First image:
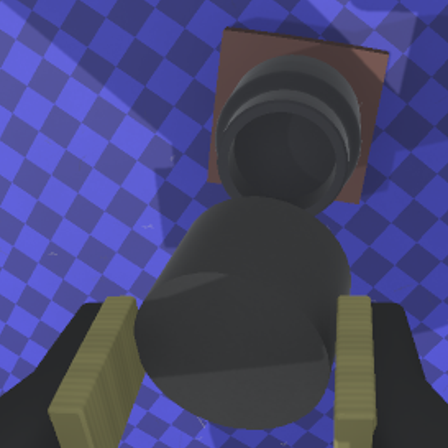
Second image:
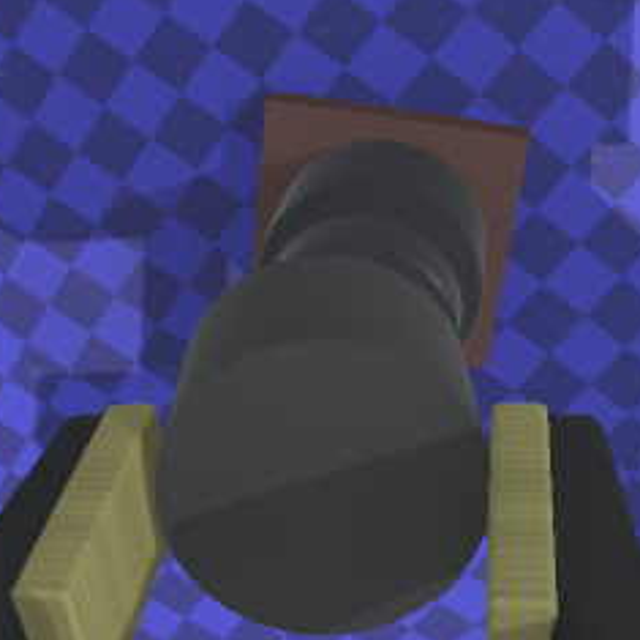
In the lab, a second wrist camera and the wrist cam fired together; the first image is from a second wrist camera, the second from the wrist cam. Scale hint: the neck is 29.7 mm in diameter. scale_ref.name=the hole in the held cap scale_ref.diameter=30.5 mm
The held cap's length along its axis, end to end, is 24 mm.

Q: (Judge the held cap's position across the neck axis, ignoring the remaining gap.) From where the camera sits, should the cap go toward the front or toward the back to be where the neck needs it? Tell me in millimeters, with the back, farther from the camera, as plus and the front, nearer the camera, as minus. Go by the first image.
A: -9.8 mm

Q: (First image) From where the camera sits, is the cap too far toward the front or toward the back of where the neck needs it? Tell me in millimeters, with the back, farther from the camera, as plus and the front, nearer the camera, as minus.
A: +9.8 mm

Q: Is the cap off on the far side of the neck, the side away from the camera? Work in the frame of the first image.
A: Yes

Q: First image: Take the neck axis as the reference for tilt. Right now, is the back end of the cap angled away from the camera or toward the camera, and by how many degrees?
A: Away from the camera, 7 degrees

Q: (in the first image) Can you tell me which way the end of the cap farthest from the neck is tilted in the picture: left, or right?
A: Left

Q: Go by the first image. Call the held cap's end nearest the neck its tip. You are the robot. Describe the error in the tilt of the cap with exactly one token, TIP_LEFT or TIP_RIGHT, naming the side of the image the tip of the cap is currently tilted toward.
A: TIP_RIGHT
